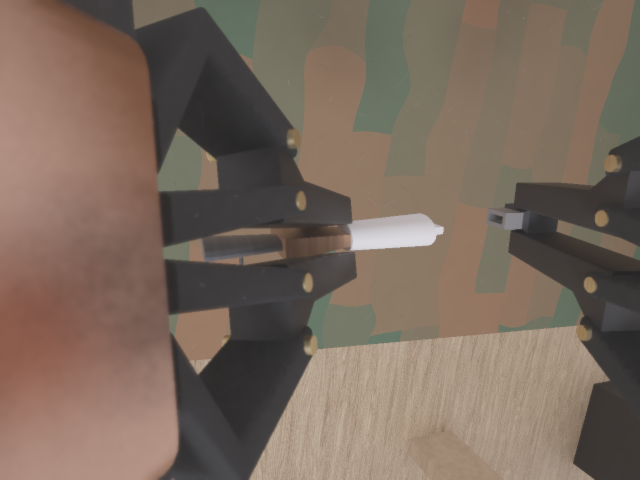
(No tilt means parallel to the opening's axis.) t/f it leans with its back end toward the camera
true
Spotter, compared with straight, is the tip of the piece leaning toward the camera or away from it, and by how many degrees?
Away from the camera, 6°
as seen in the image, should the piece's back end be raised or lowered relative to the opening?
it should be raised.
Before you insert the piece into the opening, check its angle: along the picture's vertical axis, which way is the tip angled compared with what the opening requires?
Up
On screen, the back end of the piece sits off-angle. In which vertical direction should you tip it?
Up
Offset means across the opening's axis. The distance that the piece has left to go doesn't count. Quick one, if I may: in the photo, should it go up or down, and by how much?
Up, 3 mm
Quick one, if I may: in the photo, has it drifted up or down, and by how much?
Down, 3 mm
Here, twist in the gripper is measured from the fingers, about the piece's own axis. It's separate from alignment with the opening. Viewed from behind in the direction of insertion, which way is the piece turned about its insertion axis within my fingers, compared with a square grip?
Clockwise
